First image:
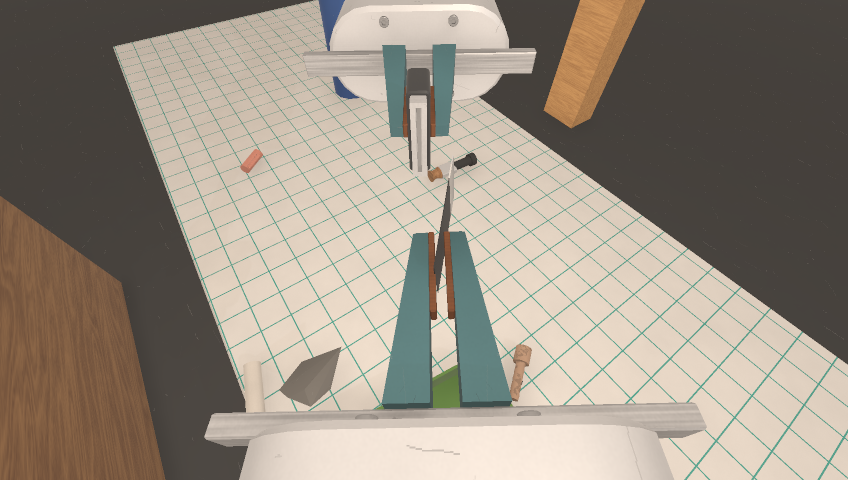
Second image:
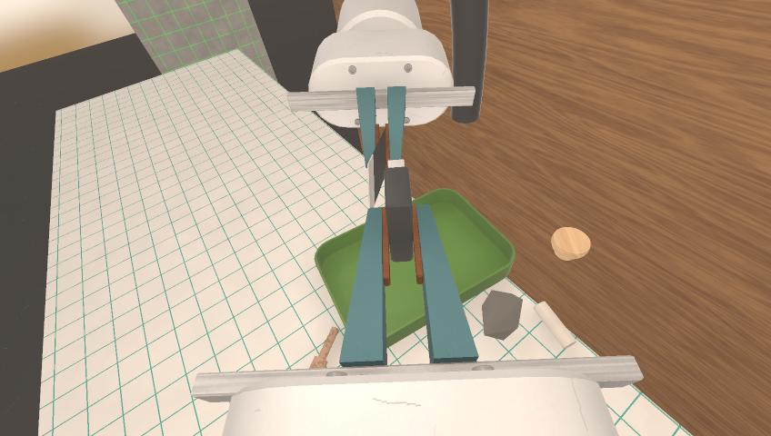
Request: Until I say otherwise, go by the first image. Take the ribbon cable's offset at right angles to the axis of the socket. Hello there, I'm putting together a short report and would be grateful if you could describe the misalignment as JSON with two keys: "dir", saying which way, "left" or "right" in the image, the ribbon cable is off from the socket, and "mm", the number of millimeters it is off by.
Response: {"dir": "right", "mm": 12.8}
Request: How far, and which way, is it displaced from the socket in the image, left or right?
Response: 12.8 mm right
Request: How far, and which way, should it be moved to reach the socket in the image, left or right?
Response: 12.8 mm left
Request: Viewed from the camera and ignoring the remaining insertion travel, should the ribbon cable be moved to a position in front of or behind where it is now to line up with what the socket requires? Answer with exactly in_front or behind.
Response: in_front
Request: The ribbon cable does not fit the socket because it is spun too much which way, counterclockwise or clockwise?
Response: counterclockwise
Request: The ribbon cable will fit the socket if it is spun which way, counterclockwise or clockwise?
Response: clockwise
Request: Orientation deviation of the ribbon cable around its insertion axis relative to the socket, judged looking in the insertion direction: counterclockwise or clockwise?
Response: counterclockwise
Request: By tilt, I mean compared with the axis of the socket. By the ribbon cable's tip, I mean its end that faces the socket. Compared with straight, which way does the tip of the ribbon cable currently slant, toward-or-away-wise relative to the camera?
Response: Toward the camera
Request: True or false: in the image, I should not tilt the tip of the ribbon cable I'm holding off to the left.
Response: False
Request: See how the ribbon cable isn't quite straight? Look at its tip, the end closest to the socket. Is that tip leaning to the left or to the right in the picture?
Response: Right
